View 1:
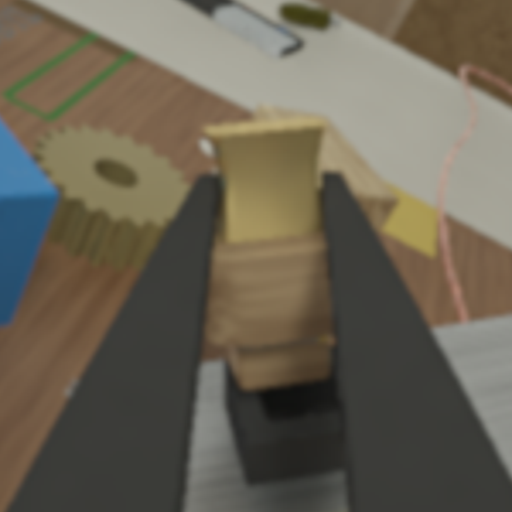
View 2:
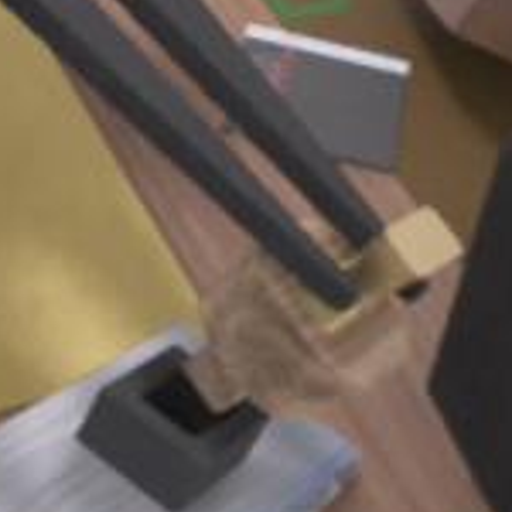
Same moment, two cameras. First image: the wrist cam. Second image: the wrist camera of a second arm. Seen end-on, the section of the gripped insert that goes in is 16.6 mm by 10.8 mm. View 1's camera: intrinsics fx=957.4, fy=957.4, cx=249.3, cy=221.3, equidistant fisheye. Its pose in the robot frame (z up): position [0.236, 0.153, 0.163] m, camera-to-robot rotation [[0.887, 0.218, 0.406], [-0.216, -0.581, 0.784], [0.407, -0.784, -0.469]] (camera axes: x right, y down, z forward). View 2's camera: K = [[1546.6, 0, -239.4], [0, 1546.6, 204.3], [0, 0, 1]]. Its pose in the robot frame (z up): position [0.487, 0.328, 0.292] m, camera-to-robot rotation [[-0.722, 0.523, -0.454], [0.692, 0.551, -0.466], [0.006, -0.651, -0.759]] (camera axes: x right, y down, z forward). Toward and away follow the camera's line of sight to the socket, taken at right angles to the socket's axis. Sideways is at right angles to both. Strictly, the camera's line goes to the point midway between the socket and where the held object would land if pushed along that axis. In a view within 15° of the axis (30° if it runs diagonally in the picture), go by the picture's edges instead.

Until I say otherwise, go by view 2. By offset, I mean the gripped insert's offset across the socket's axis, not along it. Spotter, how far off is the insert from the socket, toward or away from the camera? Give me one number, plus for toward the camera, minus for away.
-5 mm
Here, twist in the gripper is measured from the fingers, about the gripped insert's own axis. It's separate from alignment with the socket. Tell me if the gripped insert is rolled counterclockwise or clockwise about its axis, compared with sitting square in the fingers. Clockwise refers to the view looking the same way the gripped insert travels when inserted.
Counterclockwise
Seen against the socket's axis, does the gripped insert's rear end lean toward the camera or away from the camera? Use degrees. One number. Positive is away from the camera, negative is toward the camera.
-5.2
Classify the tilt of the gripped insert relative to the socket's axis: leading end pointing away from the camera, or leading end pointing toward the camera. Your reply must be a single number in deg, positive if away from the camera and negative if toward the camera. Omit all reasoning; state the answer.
5.2
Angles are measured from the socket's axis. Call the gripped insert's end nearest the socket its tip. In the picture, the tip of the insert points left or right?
left
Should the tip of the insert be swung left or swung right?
It should be swung right.
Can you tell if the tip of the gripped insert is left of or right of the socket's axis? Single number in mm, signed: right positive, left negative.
2
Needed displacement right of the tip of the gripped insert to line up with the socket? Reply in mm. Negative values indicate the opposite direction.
-2
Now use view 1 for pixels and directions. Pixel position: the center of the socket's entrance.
(307,389)
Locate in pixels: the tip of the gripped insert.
(279,372)
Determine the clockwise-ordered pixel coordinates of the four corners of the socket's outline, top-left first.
(255,374), (342,361), (360,403), (269,418)
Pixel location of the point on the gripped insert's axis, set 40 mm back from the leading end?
(267,158)
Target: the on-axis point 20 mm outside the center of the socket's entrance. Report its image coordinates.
(313,309)
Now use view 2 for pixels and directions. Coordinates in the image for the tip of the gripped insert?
(218,376)
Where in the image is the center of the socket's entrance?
(189,399)
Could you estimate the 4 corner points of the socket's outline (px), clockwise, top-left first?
(140,395), (185,366), (237,404), (193,435)
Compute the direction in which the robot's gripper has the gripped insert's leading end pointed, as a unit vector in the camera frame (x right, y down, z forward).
[-0.53, 0.55, 0.65]
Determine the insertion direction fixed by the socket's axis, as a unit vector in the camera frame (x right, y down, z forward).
[-0.30, 0.81, 0.51]
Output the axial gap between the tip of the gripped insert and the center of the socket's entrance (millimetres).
4 mm
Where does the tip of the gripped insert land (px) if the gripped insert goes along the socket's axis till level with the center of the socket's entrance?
(207,394)
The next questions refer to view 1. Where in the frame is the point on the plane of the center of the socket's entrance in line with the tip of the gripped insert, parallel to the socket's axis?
(279,389)
